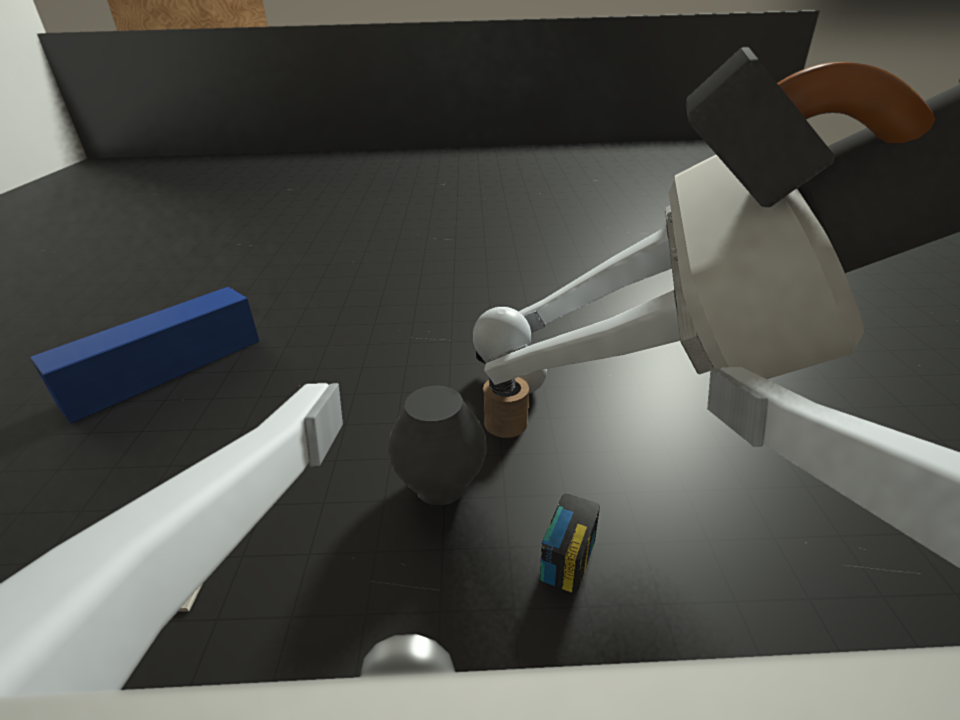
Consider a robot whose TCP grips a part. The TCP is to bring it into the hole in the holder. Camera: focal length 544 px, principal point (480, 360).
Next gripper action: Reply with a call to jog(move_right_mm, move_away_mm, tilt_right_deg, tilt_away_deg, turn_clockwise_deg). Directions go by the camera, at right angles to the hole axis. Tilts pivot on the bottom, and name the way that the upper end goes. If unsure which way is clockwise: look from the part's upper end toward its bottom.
jog(2.1, -1.4, 0, 4, 0)
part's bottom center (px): (502, 385)
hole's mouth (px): (506, 387)
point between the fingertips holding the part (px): (498, 350)
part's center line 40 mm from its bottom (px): (501, 320)
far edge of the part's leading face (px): (502, 377)
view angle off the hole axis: 54 degrees
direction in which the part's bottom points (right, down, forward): [0.03, 0.79, 0.61]
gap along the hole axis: 0.6 mm
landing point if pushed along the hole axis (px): (502, 386)
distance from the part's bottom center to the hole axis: 2.5 mm
